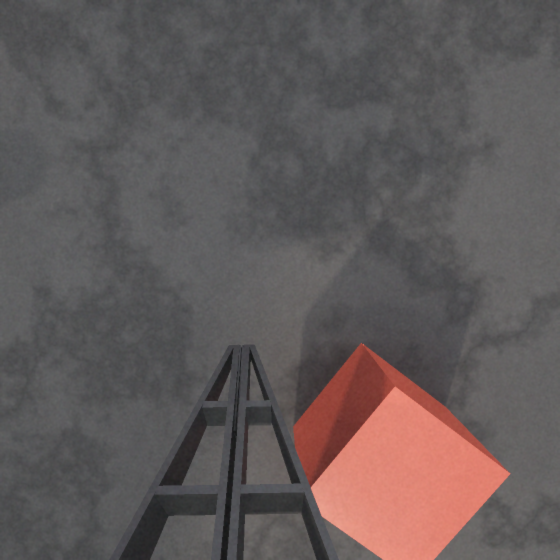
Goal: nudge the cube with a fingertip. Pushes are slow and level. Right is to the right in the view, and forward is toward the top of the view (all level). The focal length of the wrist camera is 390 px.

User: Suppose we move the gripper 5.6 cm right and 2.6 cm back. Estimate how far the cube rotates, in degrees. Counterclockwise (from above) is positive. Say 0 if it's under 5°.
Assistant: -18

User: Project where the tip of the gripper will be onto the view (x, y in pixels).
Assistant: (404, 423)

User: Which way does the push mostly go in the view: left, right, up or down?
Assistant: right

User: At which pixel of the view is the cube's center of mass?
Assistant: (384, 446)

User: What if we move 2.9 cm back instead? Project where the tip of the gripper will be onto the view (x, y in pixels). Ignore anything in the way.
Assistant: (243, 432)

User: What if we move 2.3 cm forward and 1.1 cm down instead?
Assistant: (244, 279)

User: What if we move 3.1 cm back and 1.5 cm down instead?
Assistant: (246, 416)
